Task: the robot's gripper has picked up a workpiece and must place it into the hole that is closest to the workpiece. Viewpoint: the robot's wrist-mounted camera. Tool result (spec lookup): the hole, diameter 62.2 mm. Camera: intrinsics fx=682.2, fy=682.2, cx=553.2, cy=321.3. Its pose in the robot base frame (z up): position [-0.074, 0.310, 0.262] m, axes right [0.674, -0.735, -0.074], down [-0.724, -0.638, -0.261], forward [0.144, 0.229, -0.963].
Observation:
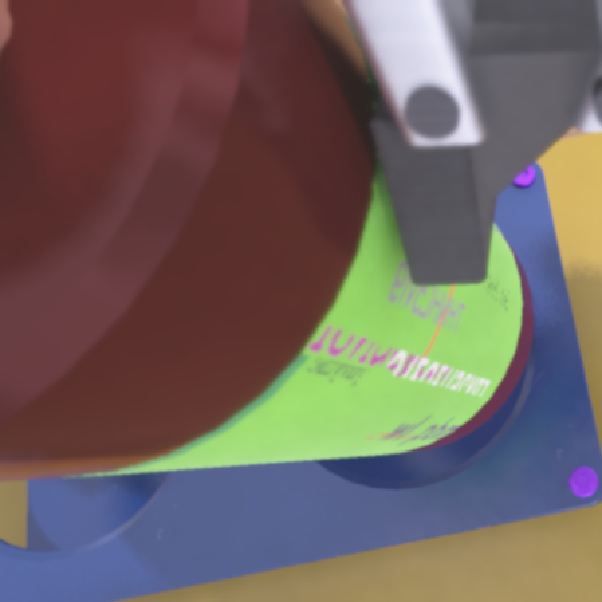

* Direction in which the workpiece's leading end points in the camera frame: [0.13, 0.16, 0.98]
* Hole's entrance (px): (403, 352)

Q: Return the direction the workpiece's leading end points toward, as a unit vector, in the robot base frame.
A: [0.11, 0.02, -0.99]

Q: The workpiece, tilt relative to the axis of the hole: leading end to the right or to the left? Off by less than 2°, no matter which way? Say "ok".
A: Right

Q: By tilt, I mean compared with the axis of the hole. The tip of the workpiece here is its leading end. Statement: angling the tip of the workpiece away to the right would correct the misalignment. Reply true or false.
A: false
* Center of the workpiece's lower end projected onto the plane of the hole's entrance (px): (420, 332)

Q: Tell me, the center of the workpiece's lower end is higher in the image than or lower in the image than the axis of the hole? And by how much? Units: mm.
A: 4.9 mm higher

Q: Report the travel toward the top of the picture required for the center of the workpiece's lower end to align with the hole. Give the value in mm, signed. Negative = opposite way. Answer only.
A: -4.9
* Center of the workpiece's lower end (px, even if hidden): (410, 323)
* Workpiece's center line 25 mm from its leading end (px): (368, 303)

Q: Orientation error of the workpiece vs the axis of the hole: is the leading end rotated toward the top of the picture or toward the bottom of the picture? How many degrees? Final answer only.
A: 6° up

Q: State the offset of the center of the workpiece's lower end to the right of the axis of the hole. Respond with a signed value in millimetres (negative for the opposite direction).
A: 4.2

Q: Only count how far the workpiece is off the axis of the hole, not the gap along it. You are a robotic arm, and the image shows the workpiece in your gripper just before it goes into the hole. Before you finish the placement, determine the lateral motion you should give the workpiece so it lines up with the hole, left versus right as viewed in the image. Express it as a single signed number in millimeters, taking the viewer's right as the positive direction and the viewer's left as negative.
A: -4.2 mm

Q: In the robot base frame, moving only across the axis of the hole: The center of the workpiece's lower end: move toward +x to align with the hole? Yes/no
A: No

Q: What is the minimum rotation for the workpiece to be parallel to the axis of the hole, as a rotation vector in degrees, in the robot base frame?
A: [-1, 7, 0]
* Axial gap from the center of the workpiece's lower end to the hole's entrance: 9.1 mm
